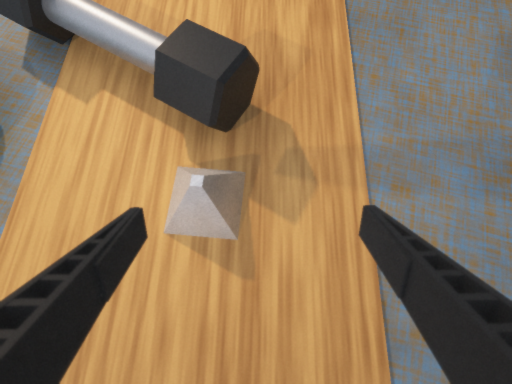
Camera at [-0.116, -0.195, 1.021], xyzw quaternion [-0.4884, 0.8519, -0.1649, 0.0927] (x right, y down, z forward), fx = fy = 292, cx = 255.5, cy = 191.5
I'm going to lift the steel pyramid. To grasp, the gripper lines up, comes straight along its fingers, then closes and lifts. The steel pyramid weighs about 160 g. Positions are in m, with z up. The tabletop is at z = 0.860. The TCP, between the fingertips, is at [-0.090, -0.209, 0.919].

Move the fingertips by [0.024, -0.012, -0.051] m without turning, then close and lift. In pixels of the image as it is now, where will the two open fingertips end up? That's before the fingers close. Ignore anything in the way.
[181, 200] and [320, 199]

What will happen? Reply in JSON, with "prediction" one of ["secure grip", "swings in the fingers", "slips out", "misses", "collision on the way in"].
{"prediction": "collision on the way in"}

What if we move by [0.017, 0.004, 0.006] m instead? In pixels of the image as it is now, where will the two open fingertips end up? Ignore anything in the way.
[110, 183] and [328, 181]

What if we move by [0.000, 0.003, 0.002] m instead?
[134, 225] and [354, 223]

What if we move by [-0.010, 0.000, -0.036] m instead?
[181, 263] and [348, 261]
